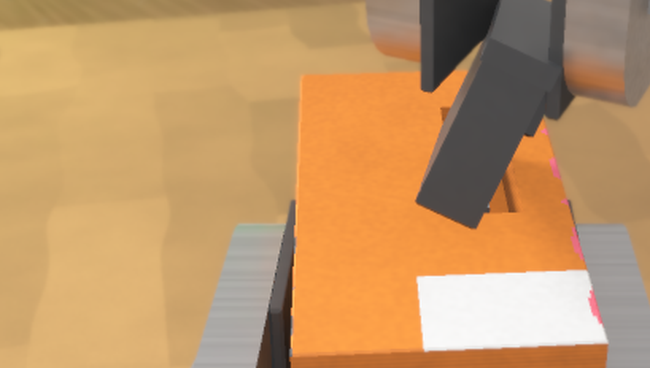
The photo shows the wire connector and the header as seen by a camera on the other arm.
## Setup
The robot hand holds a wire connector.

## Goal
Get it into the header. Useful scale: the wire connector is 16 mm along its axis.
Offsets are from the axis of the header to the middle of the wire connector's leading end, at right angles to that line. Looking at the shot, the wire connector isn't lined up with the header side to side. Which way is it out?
Left

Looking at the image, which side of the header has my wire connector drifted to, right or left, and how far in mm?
Left, 2.1 mm

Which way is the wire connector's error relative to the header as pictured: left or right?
Left

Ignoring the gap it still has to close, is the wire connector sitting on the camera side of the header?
Yes

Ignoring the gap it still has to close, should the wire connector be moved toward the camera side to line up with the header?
No

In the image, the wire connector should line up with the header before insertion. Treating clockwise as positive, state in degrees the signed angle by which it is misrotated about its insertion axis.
+14°

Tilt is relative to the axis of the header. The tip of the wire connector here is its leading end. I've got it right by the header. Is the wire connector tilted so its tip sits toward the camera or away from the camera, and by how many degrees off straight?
Tip toward the camera, 10°

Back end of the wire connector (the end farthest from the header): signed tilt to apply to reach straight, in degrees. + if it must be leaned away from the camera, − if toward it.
-10°

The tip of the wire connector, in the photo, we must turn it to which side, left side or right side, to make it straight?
right
